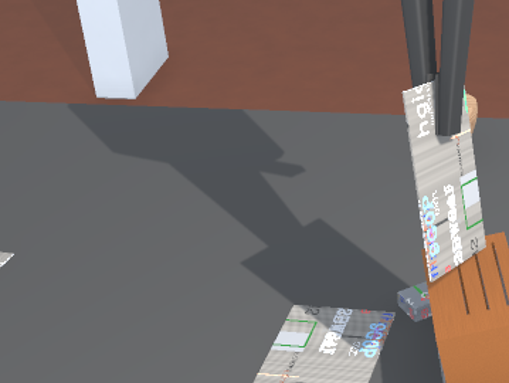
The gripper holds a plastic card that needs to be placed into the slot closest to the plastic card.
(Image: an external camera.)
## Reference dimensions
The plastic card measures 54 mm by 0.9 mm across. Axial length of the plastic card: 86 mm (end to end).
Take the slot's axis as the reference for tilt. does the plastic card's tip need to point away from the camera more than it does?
yes

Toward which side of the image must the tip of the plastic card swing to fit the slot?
Right

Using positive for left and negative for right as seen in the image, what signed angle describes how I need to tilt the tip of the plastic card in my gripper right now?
-4°
